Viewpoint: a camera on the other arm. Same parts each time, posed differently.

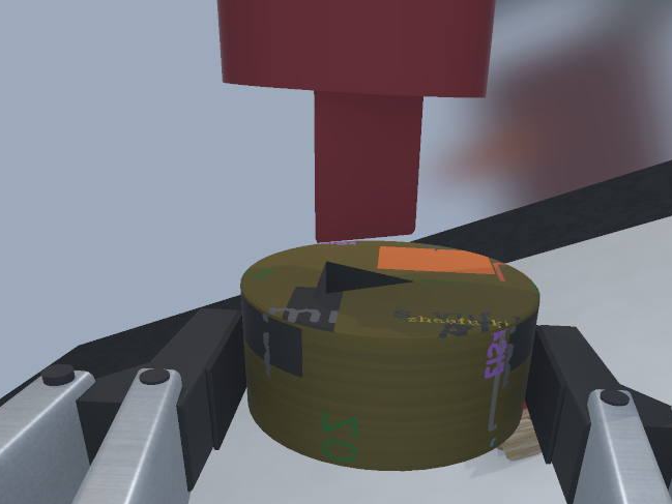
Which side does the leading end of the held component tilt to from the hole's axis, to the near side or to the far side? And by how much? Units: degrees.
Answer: 0 degrees

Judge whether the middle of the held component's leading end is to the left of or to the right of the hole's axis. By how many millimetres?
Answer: 0.0 mm

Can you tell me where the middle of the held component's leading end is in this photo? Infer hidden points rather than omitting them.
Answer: (353, 231)

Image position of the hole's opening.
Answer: (352, 278)

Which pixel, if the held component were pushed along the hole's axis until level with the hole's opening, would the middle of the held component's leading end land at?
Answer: (352, 278)

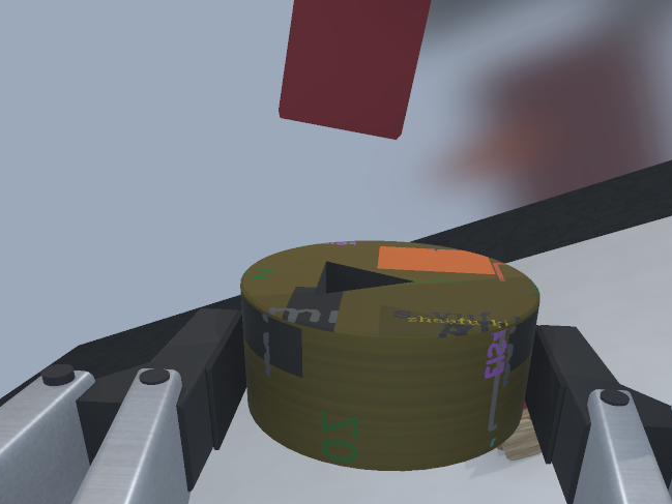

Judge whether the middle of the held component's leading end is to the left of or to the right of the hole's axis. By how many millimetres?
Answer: 4.9 mm left

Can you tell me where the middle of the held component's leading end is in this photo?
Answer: (326, 122)

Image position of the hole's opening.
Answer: (352, 278)

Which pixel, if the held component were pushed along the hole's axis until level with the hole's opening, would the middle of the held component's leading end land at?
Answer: (326, 301)

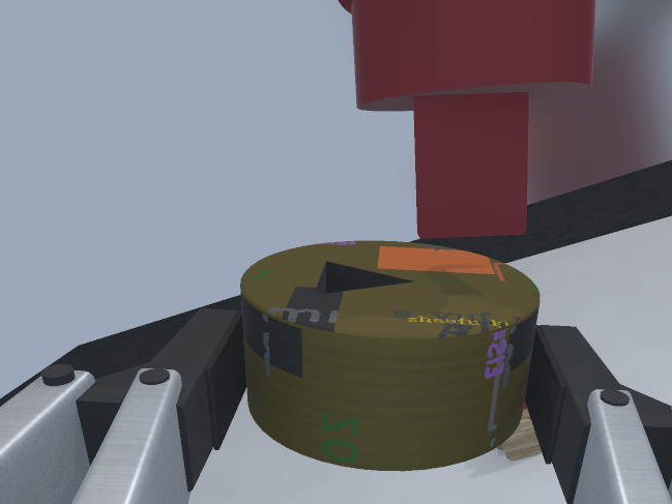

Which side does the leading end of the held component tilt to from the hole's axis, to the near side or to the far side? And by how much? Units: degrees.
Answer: 10 degrees to the near side

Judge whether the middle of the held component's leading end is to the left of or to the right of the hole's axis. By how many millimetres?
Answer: 23.1 mm right

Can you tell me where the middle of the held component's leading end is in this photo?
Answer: (467, 234)

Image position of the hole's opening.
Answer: (352, 278)

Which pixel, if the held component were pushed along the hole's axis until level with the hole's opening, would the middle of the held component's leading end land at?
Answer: (463, 279)

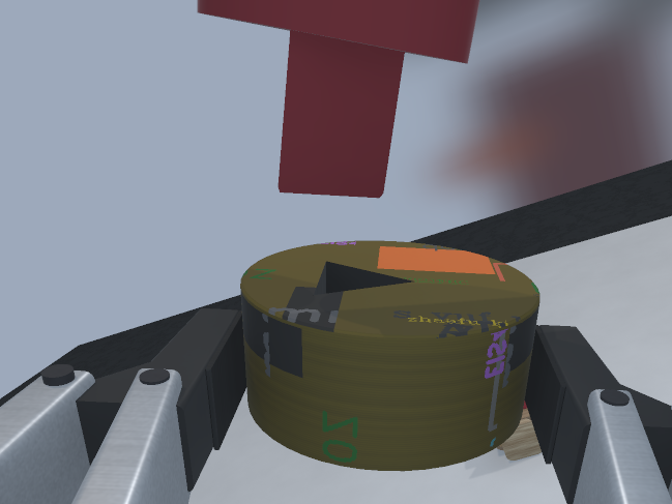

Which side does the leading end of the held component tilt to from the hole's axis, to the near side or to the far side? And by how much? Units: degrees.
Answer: 1 degree to the far side

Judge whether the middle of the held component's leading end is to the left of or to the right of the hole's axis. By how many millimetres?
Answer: 6.6 mm left

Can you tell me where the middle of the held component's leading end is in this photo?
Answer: (319, 187)

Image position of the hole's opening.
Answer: (352, 278)

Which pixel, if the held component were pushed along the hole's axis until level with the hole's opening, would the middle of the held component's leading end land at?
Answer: (319, 276)

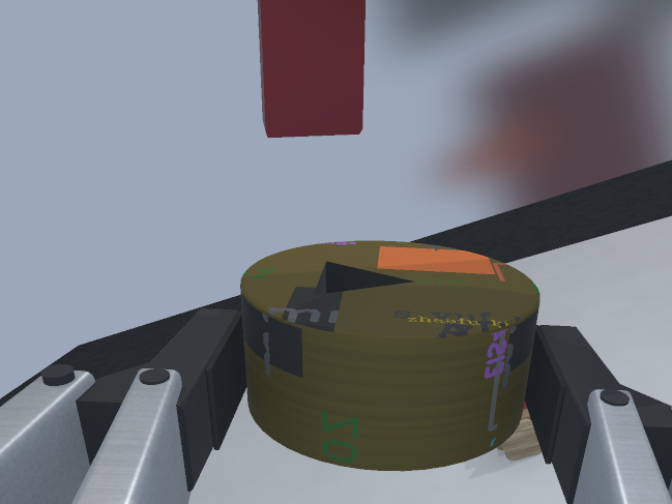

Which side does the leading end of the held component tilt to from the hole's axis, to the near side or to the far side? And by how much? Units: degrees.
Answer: 0 degrees

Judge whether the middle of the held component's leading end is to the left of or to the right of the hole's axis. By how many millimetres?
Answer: 10.6 mm left

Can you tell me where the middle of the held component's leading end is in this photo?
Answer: (297, 132)

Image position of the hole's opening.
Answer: (352, 278)

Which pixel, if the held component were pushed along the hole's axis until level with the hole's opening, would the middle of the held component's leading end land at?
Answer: (300, 273)

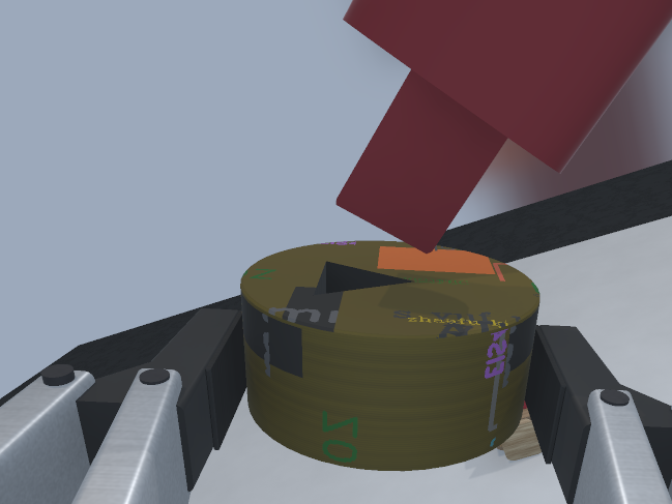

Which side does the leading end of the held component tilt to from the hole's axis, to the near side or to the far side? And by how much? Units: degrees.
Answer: 2 degrees to the far side

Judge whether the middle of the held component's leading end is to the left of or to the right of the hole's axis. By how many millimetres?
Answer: 4.8 mm right

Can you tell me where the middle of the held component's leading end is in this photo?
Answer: (377, 219)

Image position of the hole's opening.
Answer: (352, 278)

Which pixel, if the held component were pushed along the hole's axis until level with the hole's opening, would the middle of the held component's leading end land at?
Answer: (375, 282)

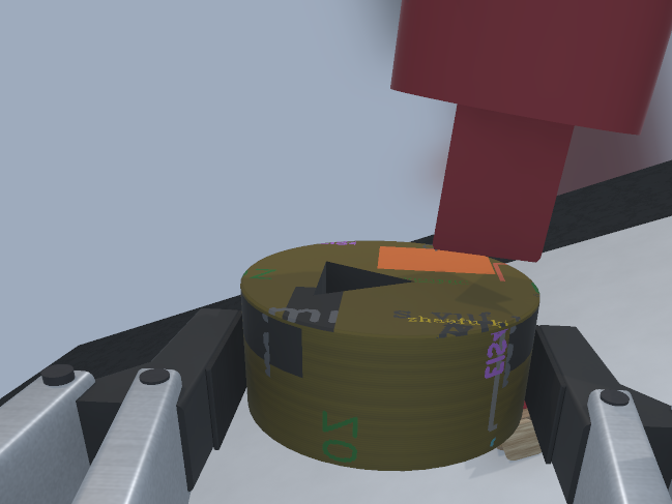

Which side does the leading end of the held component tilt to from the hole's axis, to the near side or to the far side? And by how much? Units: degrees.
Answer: 0 degrees

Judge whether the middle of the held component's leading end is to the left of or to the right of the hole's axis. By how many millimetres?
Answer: 25.5 mm right

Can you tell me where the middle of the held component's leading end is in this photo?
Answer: (480, 247)

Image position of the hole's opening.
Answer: (352, 278)

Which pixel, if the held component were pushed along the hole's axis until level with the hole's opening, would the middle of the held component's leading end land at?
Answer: (475, 285)

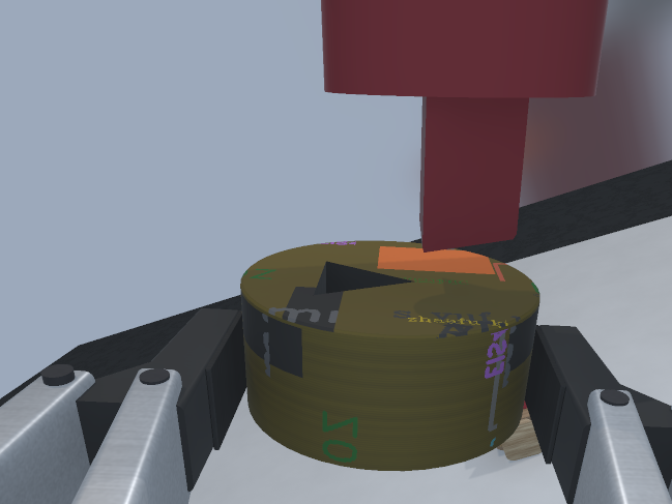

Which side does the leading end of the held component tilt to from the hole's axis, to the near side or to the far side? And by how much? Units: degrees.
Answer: 0 degrees

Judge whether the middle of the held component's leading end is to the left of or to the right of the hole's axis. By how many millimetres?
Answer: 19.6 mm right

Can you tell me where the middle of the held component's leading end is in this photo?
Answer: (452, 238)

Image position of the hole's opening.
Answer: (352, 278)

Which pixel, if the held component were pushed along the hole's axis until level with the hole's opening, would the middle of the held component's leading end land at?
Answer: (448, 289)
